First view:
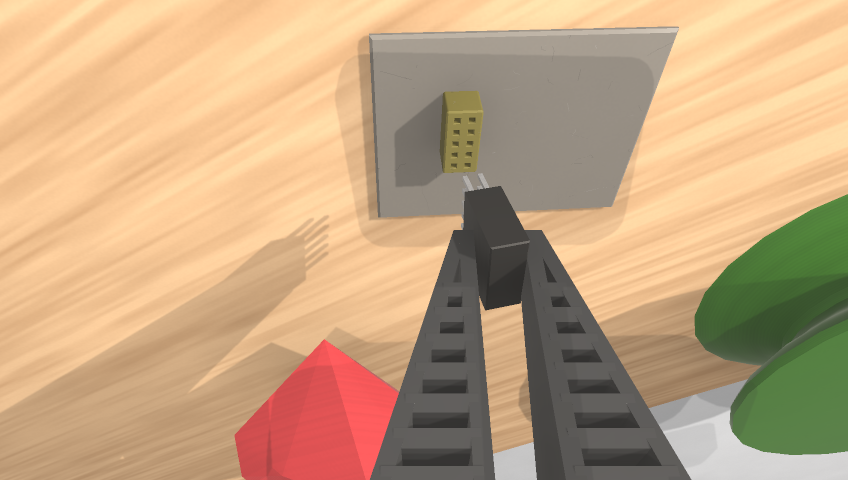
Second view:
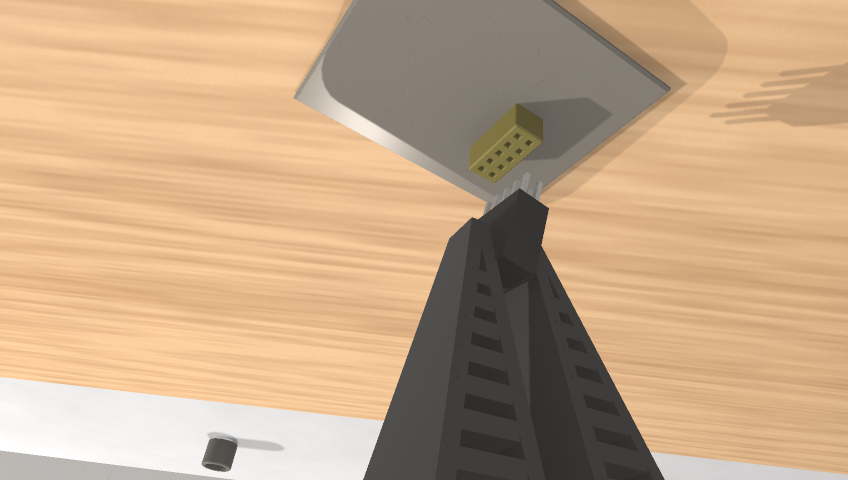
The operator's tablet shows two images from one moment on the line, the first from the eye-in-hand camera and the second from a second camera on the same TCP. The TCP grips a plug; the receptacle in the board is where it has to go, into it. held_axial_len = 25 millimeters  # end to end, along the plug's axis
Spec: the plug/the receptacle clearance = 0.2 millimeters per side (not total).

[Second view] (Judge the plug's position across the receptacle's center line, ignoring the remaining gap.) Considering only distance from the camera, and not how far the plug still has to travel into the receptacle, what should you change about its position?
Move it farther from the camera
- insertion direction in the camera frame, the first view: [-0.09, -0.75, 0.65]
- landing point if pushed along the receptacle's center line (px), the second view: (514, 146)
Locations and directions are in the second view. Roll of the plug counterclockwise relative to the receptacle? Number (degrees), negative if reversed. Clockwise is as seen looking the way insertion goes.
1.5
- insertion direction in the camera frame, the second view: [0.10, -0.79, 0.61]
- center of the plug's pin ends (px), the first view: (471, 200)
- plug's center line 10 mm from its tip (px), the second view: (504, 226)
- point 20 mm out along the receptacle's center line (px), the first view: (474, 202)
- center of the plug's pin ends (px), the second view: (513, 193)
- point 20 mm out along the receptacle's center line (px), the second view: (502, 218)
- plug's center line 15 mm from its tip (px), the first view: (491, 244)
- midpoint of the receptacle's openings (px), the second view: (504, 156)
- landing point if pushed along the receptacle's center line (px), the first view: (462, 156)
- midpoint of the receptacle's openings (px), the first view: (462, 144)
